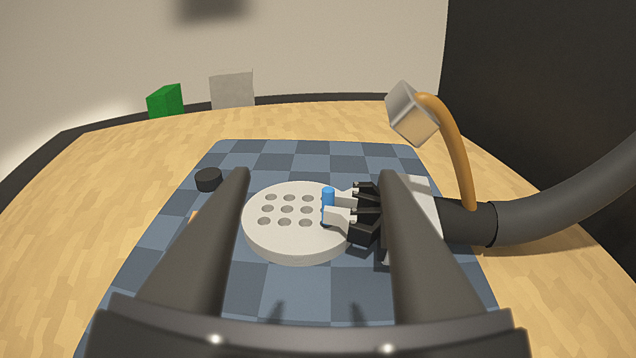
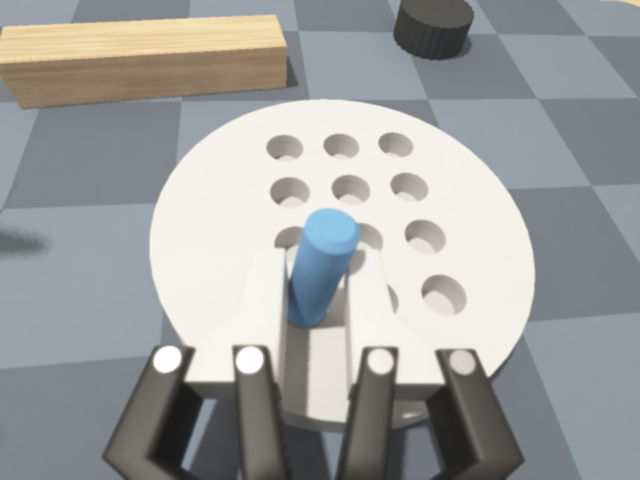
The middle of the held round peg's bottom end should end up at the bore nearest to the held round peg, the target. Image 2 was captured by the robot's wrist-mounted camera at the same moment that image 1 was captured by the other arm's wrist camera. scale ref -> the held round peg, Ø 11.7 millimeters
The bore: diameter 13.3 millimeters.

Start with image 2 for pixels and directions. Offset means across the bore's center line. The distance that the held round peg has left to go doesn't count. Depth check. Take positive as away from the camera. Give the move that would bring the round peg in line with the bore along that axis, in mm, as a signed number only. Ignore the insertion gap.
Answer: +1

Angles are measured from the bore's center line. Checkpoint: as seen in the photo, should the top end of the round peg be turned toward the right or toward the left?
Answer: left

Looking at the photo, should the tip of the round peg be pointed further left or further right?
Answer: It should be pointed further right.

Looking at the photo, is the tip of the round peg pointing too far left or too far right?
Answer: It's pointing too far left.

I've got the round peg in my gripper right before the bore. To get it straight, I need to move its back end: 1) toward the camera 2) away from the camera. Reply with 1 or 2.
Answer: 1

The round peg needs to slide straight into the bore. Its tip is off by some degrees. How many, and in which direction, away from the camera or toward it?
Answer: 2.9 degrees, toward the camera.
